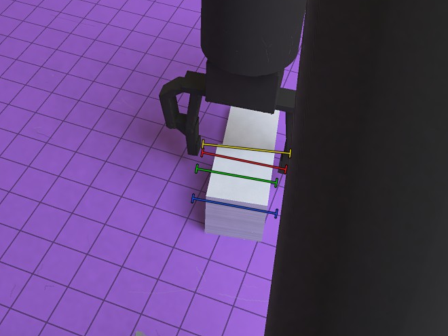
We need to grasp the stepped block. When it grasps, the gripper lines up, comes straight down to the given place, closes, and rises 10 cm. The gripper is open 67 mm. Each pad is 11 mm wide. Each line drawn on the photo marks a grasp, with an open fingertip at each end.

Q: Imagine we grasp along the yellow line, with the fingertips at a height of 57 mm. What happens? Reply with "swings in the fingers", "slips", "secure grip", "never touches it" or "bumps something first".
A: never touches it
